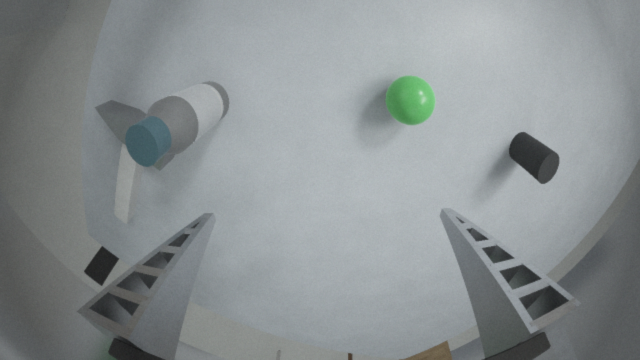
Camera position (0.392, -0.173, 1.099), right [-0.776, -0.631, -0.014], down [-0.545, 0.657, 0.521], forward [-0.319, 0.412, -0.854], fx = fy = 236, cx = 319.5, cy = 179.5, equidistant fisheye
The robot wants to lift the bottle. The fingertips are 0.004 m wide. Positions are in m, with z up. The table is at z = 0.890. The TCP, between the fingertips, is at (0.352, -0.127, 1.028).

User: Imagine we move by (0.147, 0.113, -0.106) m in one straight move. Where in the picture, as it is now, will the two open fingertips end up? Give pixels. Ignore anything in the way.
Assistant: (110, 138) and (172, 127)

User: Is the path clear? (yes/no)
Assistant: no

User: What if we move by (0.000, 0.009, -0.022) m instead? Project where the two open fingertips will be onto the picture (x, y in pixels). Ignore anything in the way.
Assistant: (223, 199) and (410, 195)

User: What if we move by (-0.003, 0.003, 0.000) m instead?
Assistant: (218, 224) and (438, 219)
